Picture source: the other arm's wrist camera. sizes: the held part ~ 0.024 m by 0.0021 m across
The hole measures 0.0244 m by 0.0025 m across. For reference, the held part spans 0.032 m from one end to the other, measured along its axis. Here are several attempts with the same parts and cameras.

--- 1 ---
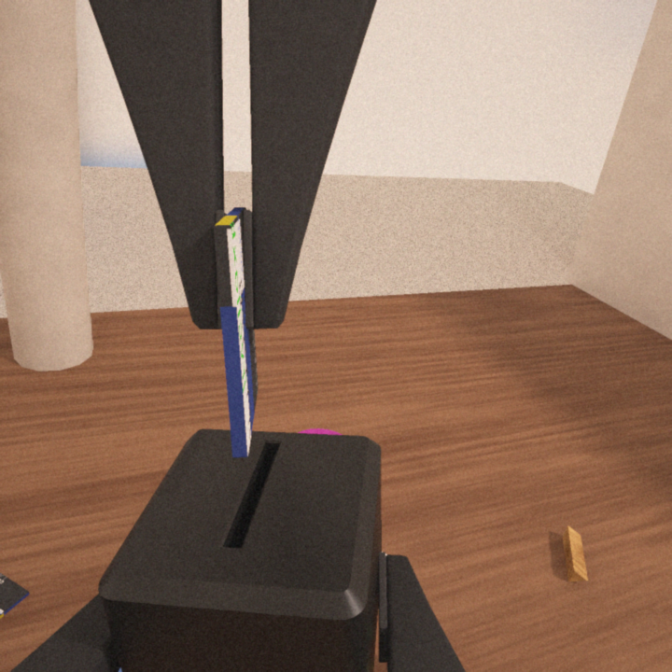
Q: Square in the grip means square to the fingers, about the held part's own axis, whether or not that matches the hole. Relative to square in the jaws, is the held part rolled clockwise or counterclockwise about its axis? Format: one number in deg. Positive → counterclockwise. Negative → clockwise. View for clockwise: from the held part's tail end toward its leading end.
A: 5
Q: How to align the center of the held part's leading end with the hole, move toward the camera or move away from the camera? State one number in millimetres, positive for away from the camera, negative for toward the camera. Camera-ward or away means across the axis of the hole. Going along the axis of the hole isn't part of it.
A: -6

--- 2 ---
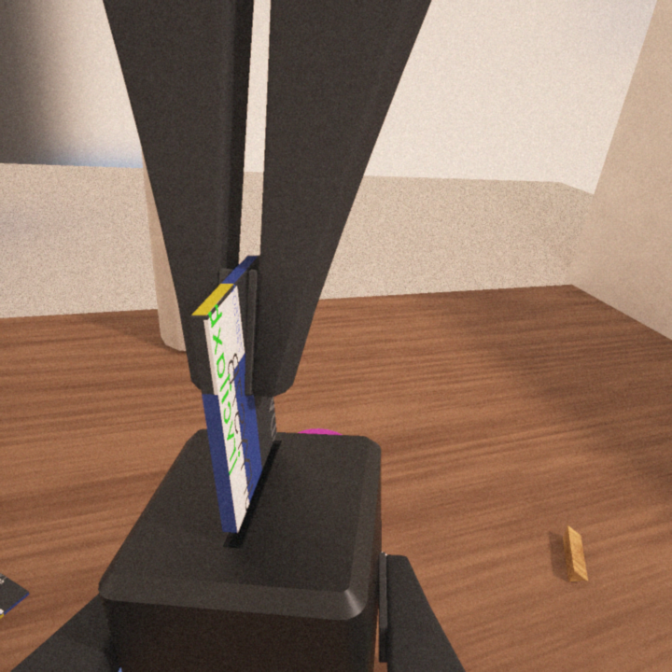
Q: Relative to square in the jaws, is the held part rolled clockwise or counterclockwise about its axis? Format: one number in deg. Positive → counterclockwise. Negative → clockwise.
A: 9
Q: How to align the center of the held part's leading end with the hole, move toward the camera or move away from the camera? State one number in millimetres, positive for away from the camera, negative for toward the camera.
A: 0

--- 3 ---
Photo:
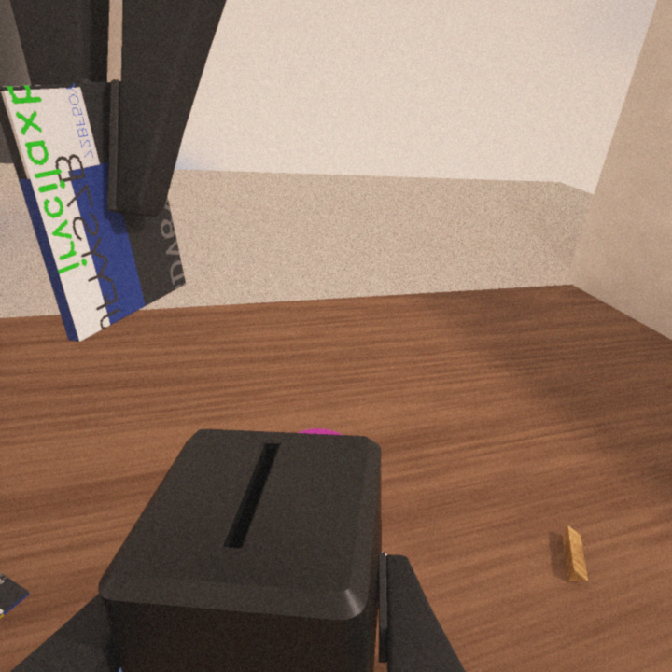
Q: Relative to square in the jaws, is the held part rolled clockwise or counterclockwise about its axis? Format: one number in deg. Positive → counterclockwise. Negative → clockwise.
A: -9
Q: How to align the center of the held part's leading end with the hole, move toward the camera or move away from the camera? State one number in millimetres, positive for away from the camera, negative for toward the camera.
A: -15

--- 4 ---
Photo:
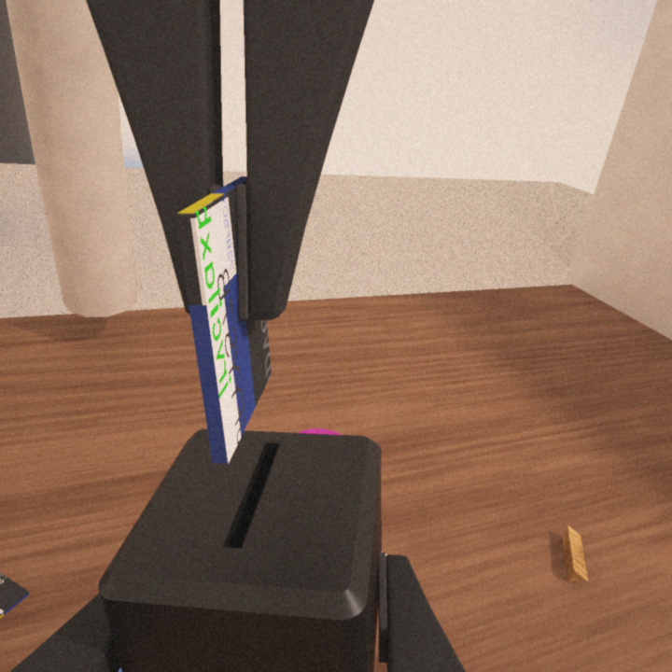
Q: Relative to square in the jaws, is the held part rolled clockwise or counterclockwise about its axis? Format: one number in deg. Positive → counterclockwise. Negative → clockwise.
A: -1
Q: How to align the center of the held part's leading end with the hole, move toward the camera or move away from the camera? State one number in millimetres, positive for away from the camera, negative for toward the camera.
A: 0

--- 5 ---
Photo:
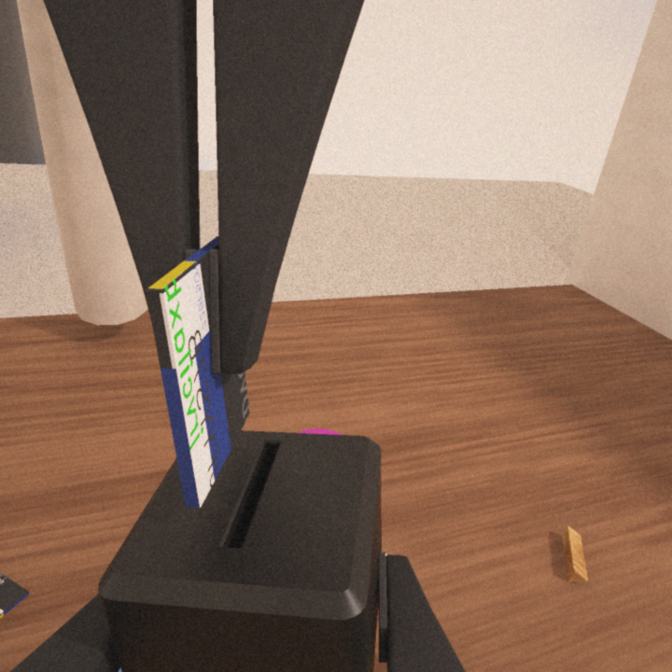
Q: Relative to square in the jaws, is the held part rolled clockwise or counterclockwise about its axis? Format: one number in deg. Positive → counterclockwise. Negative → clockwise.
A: -1
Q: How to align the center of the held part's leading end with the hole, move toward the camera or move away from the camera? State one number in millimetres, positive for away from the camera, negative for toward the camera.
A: -3

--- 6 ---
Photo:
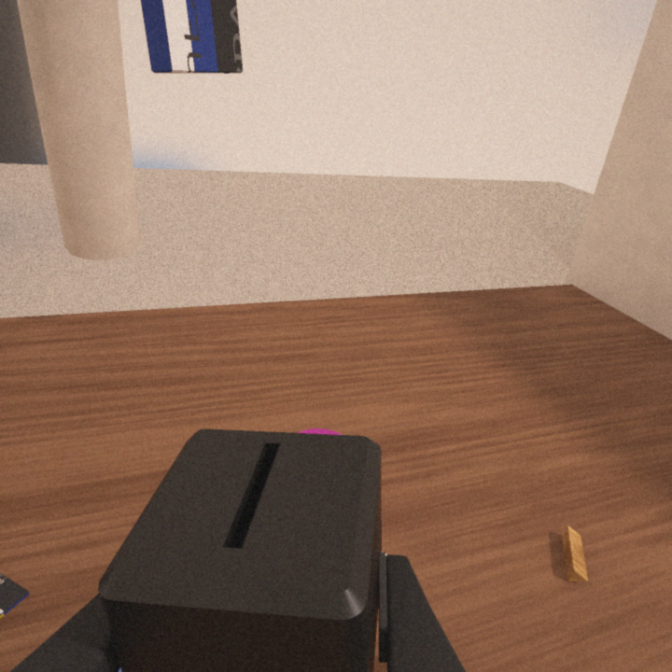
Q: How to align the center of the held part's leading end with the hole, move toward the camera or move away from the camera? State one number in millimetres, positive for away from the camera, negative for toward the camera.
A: 0

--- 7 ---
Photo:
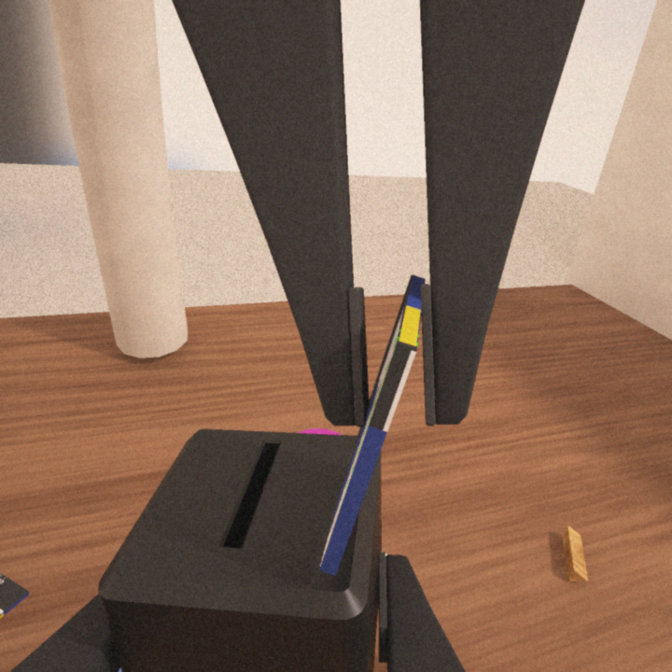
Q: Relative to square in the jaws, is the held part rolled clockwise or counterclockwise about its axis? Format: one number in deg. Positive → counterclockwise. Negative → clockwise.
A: -3
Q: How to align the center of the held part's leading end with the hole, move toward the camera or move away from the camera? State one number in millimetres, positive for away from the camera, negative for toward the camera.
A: 10

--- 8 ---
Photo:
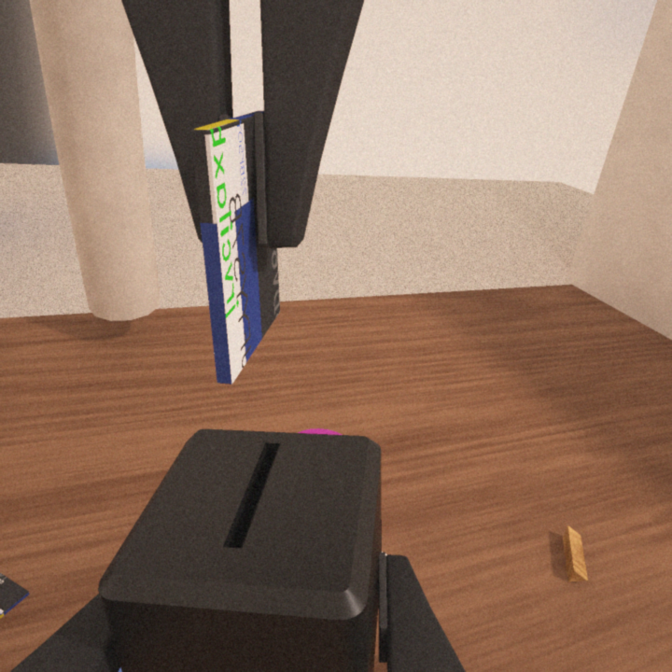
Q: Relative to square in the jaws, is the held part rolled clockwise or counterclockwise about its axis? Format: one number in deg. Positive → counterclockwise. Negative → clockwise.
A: -3
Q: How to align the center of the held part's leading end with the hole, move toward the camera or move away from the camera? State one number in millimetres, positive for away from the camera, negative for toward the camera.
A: -7
